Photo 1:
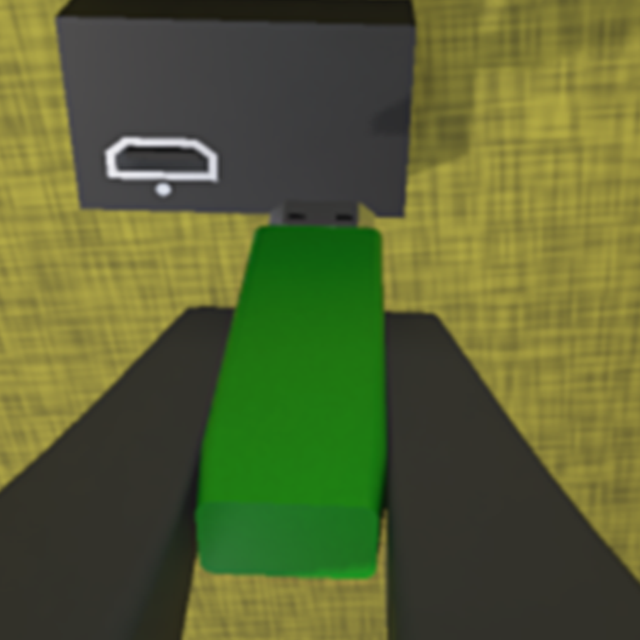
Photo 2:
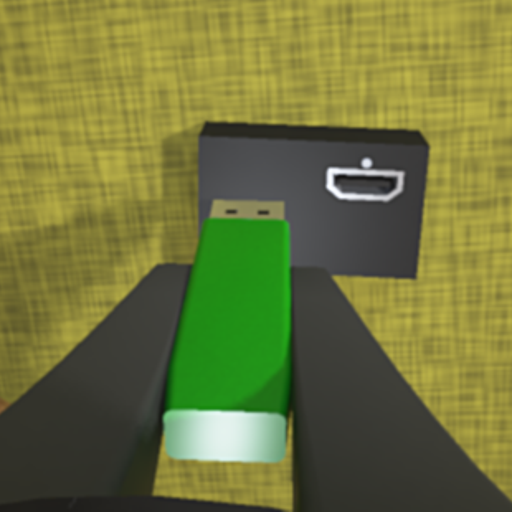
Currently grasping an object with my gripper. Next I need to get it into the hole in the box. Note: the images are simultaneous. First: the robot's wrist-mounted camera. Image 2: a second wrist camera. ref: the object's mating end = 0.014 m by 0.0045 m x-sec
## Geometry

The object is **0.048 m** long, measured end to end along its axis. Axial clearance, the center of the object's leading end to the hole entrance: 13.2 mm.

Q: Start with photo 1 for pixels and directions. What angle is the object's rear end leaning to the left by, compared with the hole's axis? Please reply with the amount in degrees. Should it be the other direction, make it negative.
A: 2

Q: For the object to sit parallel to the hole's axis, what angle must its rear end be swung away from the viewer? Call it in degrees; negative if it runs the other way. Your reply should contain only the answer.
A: 5

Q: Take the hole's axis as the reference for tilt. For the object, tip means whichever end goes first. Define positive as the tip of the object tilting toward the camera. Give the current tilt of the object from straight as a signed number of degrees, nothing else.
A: -5
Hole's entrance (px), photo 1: (161, 159)
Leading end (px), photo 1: (322, 214)
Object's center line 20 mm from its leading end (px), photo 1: (312, 310)
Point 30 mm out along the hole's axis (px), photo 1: (104, 300)
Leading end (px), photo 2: (248, 209)
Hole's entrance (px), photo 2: (364, 184)
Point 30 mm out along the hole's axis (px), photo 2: (387, 261)
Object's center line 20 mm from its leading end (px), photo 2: (241, 276)
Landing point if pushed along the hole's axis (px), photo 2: (253, 181)
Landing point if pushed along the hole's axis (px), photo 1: (326, 160)
